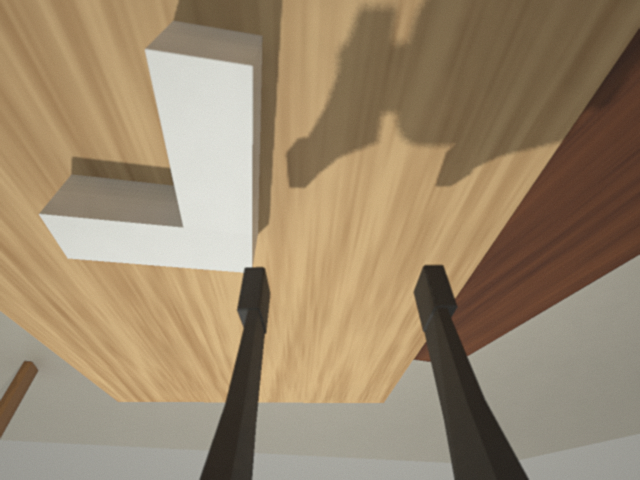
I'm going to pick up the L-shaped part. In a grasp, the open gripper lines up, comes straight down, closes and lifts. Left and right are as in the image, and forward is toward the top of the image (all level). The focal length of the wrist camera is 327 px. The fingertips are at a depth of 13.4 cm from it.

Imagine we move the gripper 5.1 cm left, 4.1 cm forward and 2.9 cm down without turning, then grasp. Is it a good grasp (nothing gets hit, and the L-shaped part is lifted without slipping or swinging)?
Yes.

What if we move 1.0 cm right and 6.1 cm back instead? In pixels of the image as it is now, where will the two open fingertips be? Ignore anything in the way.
(300, 345) and (411, 344)

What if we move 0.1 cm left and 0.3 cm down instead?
(265, 275) and (412, 273)
